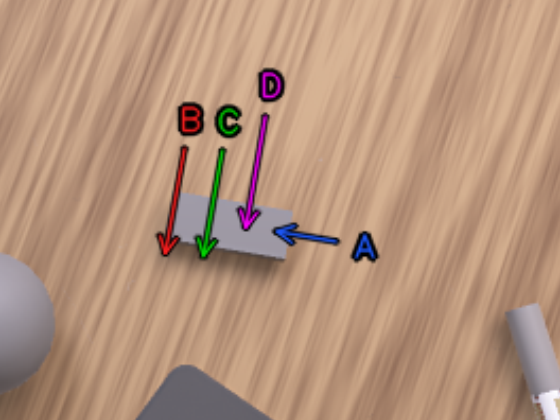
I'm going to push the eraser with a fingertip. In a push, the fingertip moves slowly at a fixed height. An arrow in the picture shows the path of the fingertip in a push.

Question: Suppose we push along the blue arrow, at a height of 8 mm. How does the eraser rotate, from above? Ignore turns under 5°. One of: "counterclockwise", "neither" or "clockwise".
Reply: neither
